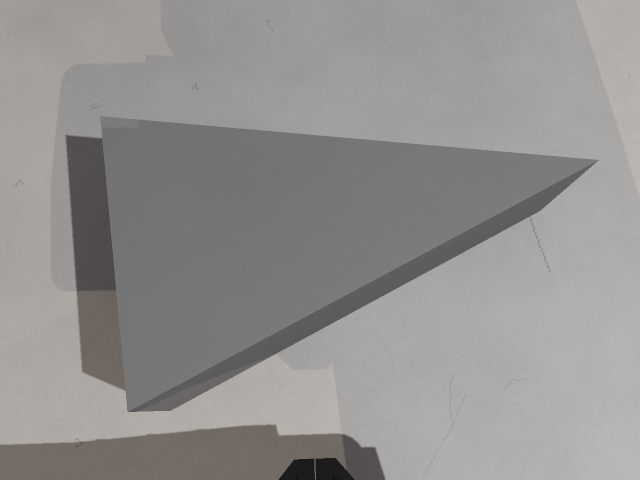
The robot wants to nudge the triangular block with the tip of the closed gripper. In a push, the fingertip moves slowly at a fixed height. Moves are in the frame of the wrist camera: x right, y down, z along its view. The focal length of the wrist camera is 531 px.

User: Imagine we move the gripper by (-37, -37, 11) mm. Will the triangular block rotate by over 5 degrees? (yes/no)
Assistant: yes

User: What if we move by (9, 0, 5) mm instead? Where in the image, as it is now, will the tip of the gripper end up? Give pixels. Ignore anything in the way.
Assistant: (357, 458)
